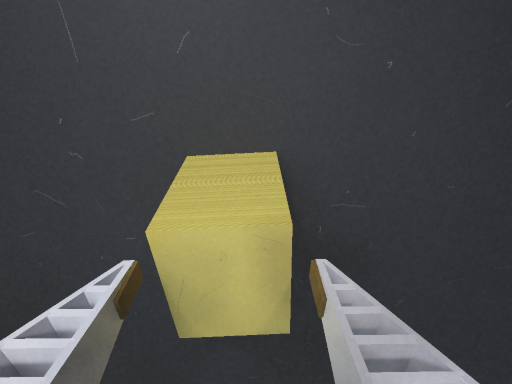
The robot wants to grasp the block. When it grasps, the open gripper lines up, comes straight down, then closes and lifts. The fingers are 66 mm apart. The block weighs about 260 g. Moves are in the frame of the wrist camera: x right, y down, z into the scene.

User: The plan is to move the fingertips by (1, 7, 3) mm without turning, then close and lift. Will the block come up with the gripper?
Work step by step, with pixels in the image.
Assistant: Open fingertips: (146, 283) and (309, 281)
Their height above the table: 82 mm
Way in: clear.
Between the pads: nothing. They close 6 mm short of it.
Answer: No

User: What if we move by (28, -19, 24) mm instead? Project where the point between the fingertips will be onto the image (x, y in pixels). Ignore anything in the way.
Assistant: (290, 214)

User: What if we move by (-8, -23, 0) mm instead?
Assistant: (206, 210)

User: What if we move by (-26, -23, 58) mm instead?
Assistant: (193, 202)
